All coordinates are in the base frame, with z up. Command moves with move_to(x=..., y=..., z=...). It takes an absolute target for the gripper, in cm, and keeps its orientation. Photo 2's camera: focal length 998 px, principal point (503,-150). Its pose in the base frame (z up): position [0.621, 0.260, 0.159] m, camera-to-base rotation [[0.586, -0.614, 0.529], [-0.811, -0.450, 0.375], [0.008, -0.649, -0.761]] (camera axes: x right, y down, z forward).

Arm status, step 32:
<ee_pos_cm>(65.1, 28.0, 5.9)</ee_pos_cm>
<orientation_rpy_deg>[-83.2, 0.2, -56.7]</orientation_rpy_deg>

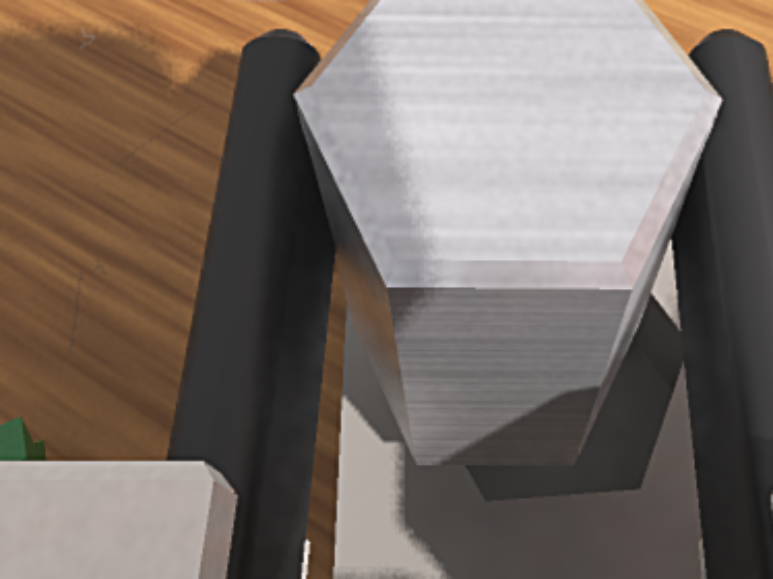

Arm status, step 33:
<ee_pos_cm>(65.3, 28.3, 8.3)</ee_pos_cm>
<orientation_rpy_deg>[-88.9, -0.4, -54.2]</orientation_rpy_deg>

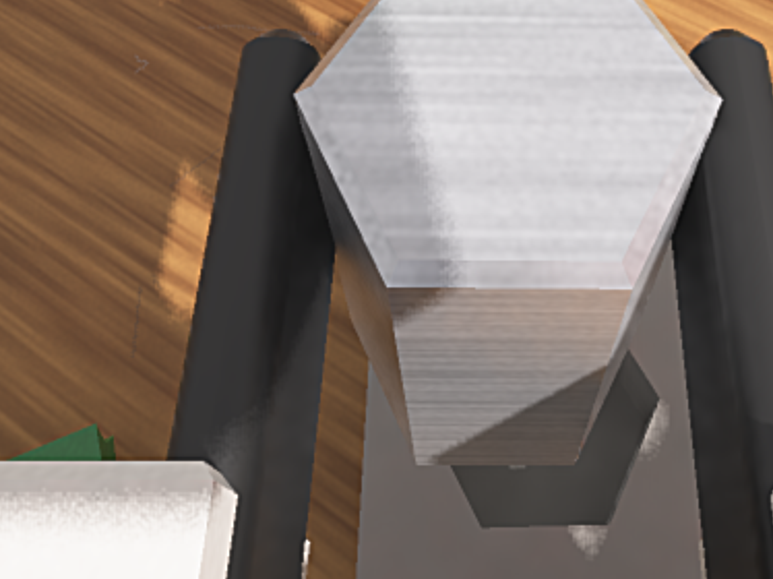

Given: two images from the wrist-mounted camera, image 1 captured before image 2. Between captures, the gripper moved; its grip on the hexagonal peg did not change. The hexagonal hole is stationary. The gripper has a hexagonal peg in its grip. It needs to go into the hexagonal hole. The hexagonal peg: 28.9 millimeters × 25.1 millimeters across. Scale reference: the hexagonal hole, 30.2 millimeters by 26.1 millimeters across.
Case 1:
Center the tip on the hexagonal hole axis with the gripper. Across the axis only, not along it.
move_to(x=65.6, y=27.8, z=8.3)
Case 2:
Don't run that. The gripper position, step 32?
(65.1, 28.0, 5.9)
